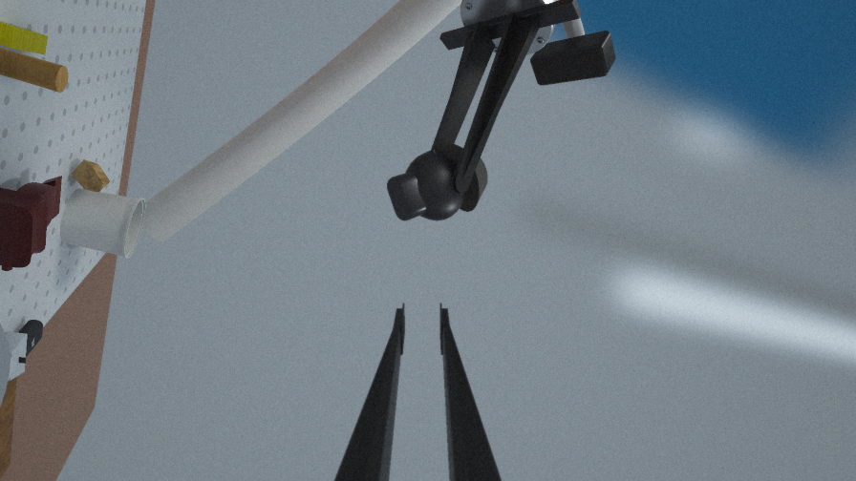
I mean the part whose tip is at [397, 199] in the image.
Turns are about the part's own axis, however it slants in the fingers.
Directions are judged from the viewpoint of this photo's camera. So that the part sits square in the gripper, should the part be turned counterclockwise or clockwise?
clockwise

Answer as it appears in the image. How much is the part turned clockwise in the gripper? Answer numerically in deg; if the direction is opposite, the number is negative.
-14

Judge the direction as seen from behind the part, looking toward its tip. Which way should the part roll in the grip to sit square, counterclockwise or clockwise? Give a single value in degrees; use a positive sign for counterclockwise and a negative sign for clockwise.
14
